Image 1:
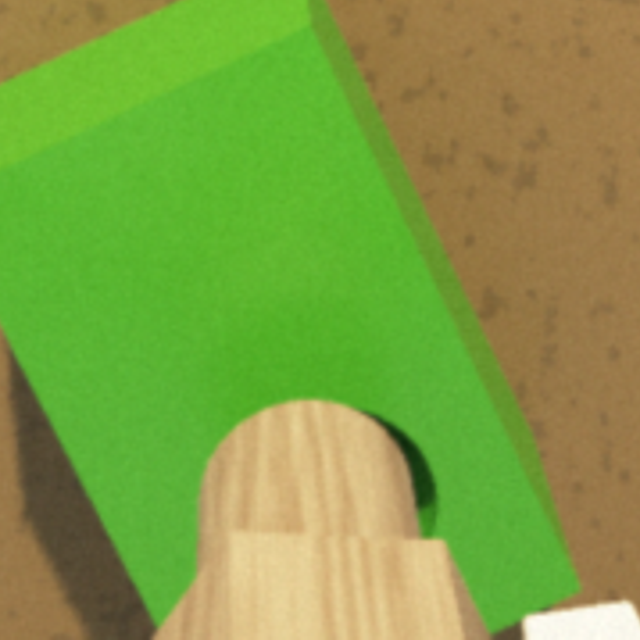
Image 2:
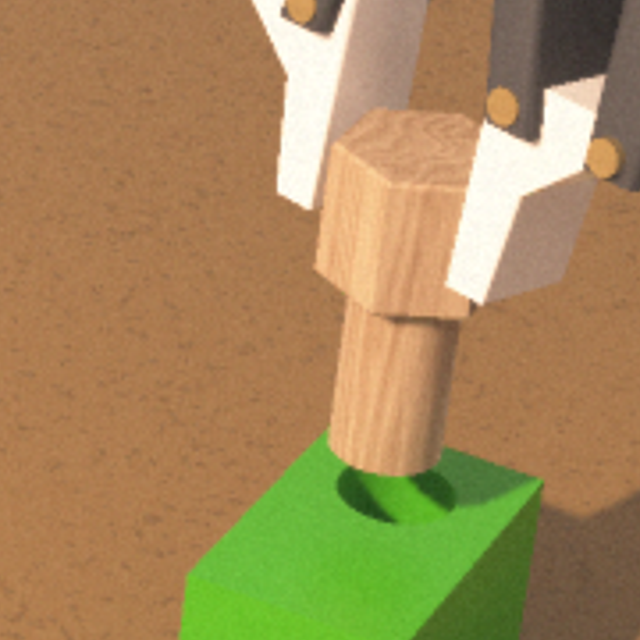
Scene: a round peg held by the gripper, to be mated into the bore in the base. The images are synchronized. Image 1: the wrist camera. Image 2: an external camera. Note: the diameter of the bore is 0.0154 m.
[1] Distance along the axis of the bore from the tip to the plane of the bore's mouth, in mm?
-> 9.5 mm
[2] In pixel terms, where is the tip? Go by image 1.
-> (306, 502)
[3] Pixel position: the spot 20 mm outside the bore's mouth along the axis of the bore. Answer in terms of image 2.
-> (416, 354)
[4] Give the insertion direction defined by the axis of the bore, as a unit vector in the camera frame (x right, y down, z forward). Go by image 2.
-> [-0.10, 0.92, 0.38]
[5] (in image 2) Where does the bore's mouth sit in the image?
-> (396, 491)
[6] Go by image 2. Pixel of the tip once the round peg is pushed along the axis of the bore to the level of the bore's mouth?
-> (375, 510)
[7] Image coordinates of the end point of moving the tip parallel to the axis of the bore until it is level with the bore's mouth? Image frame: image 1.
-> (301, 439)
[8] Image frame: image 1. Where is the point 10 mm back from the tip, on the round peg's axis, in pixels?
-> (311, 578)
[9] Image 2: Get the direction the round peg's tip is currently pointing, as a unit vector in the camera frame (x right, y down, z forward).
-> [-0.10, 0.92, 0.38]
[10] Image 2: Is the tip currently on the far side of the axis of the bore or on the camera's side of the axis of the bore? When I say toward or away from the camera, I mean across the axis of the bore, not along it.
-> Camera's side
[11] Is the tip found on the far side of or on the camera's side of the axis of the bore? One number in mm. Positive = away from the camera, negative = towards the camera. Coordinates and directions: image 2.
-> -5.2
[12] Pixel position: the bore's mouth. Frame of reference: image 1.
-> (330, 509)
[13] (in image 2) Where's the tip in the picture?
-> (384, 445)
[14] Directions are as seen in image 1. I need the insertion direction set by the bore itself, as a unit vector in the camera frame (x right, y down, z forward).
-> [-0.10, -0.14, 0.99]
